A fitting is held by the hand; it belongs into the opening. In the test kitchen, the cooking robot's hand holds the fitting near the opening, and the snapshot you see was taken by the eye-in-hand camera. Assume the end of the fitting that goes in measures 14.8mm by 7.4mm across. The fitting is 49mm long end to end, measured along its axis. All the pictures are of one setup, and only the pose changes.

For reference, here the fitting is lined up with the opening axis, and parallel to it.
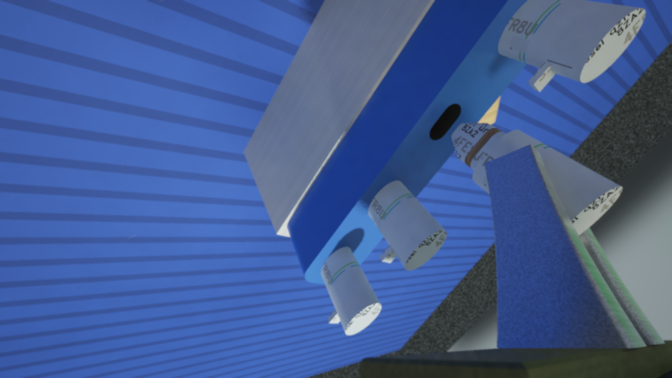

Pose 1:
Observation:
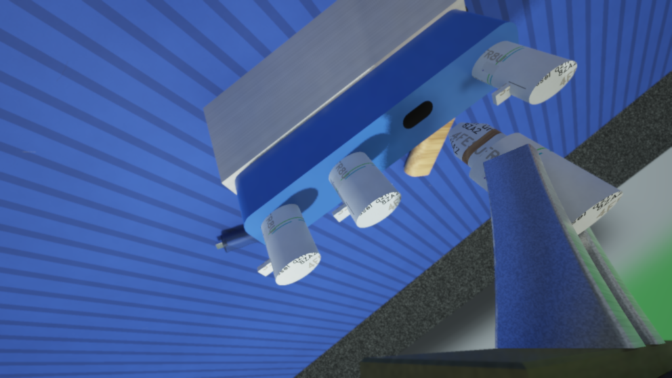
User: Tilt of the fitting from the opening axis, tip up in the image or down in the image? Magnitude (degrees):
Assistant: 0°

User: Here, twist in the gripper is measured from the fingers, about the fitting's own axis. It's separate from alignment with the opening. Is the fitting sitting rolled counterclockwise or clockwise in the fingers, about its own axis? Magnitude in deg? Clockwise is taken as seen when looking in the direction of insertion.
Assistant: clockwise, 22°

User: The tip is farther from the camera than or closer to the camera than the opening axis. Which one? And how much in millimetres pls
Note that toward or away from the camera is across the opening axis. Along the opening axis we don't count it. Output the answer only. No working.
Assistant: closer, 6.9 mm
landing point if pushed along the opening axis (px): (413, 101)

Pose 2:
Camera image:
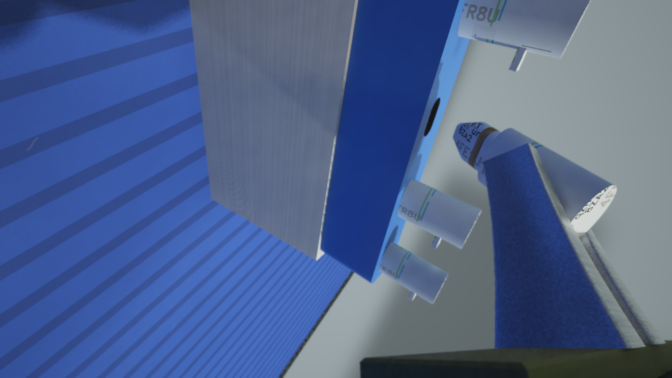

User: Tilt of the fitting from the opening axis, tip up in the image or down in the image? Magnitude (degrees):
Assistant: up, 11°

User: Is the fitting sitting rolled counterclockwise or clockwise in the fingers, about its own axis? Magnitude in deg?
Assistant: counterclockwise, 29°

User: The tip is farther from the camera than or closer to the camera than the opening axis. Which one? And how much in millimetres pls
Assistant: closer, 2.4 mm
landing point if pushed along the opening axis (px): (429, 120)

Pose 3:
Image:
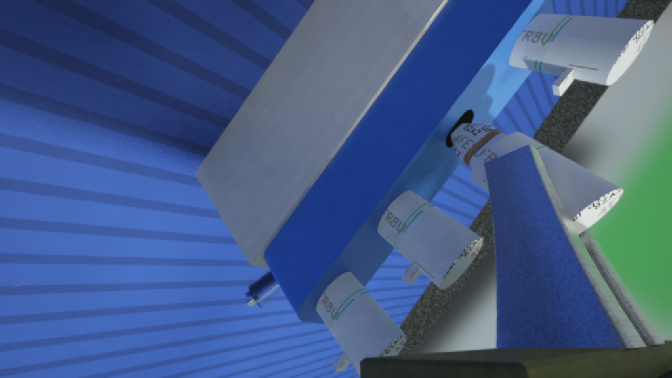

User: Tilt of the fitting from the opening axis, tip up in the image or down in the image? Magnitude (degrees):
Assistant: up, 9°

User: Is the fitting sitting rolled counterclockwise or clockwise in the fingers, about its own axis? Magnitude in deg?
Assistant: clockwise, 13°

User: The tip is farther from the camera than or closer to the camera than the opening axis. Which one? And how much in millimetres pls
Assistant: closer, 1.6 mm
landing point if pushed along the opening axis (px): (456, 130)
